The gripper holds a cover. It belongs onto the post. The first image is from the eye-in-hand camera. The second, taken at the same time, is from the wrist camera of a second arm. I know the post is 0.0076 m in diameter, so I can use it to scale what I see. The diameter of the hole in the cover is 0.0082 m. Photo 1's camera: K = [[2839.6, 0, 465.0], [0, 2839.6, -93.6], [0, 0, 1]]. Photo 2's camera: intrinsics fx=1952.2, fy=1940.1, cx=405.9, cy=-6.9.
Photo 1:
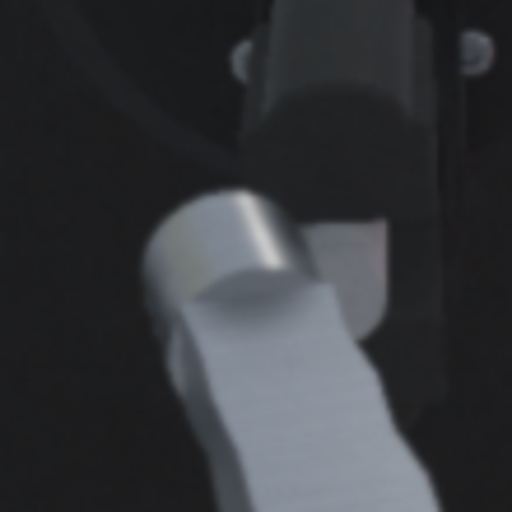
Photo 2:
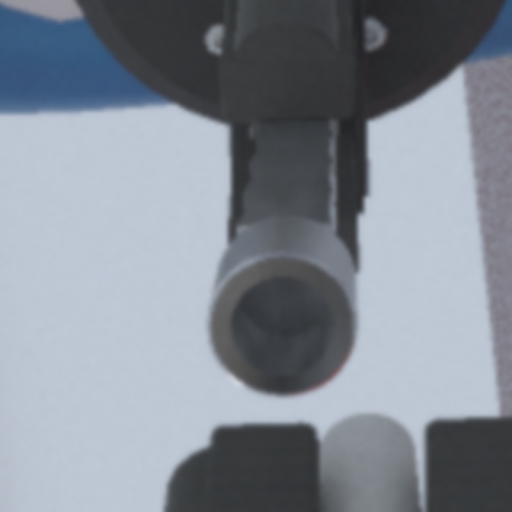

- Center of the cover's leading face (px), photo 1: (225, 269)
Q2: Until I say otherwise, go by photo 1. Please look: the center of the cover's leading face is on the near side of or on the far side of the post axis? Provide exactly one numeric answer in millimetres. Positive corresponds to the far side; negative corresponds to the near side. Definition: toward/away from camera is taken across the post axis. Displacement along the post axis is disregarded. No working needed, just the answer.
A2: -5.4
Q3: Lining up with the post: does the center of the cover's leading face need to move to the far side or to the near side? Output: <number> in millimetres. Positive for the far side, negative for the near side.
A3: 5.4
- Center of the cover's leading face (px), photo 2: (282, 326)
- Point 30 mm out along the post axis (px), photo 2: (356, 269)
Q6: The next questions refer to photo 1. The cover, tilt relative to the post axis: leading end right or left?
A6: Left
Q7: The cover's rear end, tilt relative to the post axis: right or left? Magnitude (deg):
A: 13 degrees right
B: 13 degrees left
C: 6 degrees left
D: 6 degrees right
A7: A
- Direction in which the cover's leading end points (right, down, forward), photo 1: [-0.25, -0.31, 0.92]
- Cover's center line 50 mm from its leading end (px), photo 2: (295, 186)
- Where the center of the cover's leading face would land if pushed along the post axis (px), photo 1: (230, 225)
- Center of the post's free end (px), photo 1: (334, 299)
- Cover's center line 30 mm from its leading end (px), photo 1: (312, 477)
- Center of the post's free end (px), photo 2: (367, 455)
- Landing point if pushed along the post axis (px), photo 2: (281, 376)
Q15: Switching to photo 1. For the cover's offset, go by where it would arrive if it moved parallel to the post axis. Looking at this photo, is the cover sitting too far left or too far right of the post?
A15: It's sitting too far left.
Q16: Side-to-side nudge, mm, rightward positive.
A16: 8.0 mm
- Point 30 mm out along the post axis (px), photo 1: (326, 507)
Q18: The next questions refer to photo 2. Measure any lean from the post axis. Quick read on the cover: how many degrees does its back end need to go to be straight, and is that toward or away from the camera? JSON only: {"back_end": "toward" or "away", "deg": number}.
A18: {"back_end": "toward", "deg": 13}
